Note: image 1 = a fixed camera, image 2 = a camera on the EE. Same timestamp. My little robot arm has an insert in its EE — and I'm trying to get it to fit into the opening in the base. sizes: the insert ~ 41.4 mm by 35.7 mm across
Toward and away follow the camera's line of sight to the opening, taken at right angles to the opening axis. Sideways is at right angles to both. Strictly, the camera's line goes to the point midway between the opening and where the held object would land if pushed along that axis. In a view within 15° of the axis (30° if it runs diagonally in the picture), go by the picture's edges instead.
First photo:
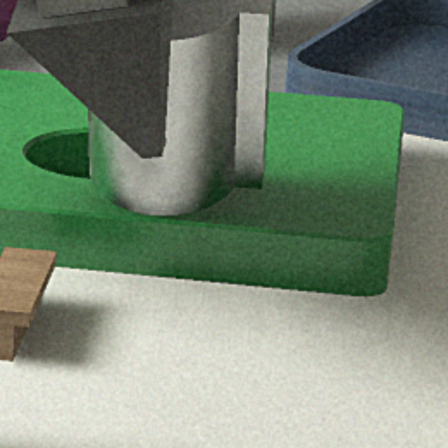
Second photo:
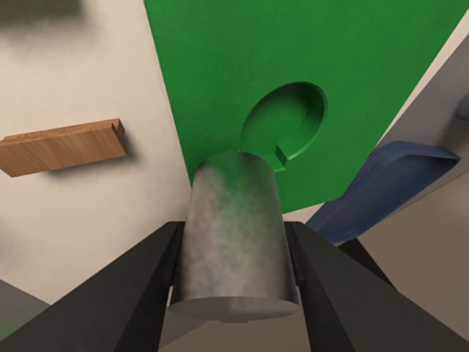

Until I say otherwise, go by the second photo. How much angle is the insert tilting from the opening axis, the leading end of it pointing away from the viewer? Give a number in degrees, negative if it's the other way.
9

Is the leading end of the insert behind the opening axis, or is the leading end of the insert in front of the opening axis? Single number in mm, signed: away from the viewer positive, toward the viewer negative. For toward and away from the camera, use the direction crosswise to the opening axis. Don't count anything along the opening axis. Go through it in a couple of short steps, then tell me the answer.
The second photo: leading end at [234, 182], opening at [284, 130]
The first photo: leading end at [164, 169], opening at [100, 152]
Let g be the gap along the axis, d the offset away from the second photo's camera, and s the offset to the right in the second photo
s ≈ -29.7 mm
In the second photo it looks 3.1 mm out along the axis: 0.72 g + 0.67 d + 0.17 s = 3.1
In the first photo it looks 15.4 mm across the axis (right is positive): 0.95 d - 0.33 s = 15.4
Solving: g = 5.8 mm, d = 5.9 mm
So: 5.9

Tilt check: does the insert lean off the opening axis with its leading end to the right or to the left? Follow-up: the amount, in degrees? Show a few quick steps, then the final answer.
Leading end at [234, 182]
30 mm back along its center line: [234, 247]
If it were straight, that would be at [260, 244]
The difference has a component of 21.9 px to the left
At about 2.82 px/mm, that's 21.9 / 2.82 = 7.8 mm
Its back end leans asin(7.8 / 30) = 15° that way, so its leading end points to the right
So: 15° right
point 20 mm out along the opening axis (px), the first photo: [104, 76]
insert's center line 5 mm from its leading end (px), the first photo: [164, 152]
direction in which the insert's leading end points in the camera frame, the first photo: [0.06, 0.75, 0.66]
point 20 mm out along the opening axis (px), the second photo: [311, 161]
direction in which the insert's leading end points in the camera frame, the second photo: [0.00, -0.73, 0.69]
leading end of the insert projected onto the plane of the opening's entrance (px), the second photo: [231, 173]
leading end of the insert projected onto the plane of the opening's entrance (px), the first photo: [163, 191]
